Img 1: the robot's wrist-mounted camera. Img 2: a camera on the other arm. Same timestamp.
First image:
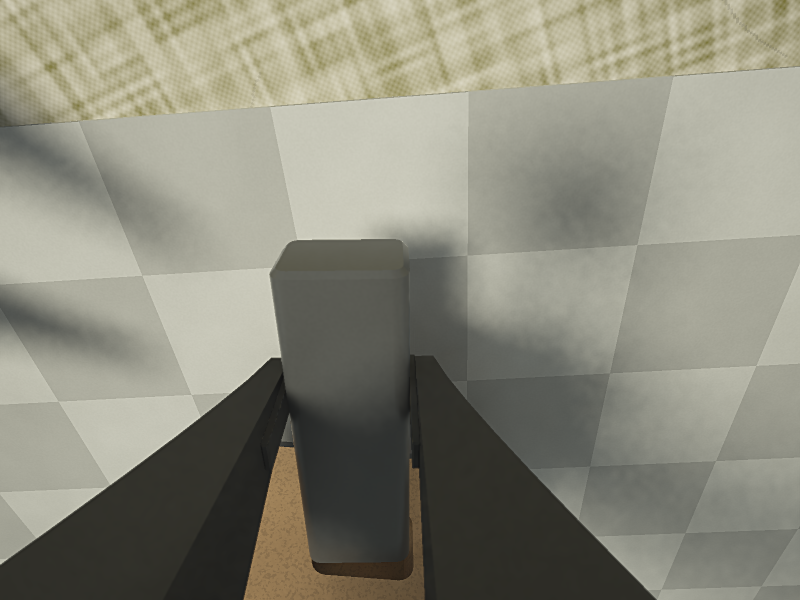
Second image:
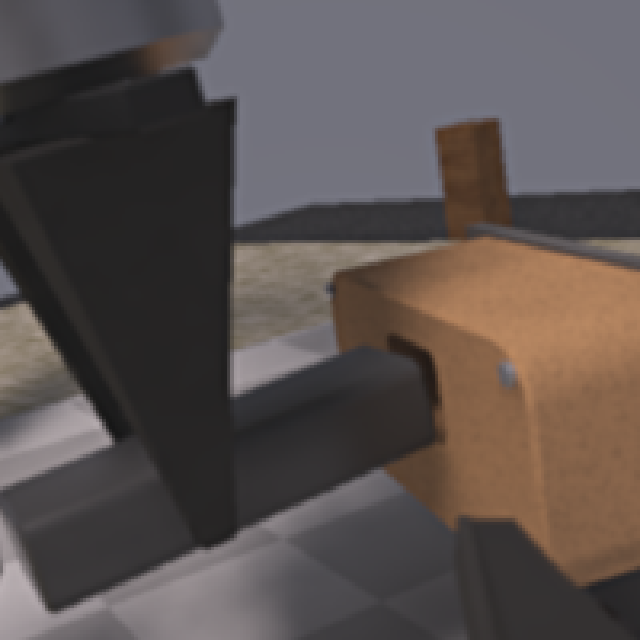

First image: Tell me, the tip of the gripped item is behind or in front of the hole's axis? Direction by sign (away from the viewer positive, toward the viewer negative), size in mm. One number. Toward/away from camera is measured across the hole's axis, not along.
-0.2

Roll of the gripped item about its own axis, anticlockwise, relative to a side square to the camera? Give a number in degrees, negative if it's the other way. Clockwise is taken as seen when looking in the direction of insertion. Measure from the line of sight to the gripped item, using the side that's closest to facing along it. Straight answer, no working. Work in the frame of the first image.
-7

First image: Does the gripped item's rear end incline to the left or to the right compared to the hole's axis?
left

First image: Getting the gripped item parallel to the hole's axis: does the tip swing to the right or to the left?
left

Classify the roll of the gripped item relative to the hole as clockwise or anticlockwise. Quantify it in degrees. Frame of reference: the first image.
0°

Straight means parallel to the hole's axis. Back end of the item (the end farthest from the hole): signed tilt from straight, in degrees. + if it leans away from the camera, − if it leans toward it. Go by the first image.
5°

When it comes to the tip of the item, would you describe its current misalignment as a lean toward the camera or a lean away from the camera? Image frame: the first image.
Toward
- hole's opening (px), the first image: (364, 540)
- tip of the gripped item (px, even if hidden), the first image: (361, 533)
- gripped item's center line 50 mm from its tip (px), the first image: (351, 385)
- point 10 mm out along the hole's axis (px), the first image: (367, 519)
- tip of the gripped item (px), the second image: (401, 391)
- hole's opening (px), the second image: (415, 386)
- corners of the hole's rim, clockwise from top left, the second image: (385, 328), (435, 353), (448, 448), (398, 414)
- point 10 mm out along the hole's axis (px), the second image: (371, 397)
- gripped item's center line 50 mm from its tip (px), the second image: (181, 484)
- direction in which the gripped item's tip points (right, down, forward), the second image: [0.86, -0.36, 0.35]
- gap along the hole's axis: 3.7 mm
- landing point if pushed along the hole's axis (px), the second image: (417, 386)
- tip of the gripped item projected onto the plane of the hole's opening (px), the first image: (359, 540)

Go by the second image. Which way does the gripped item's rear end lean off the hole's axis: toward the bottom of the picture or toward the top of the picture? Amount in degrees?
down, 8°

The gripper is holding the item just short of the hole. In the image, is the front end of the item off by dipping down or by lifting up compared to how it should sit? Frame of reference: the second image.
up
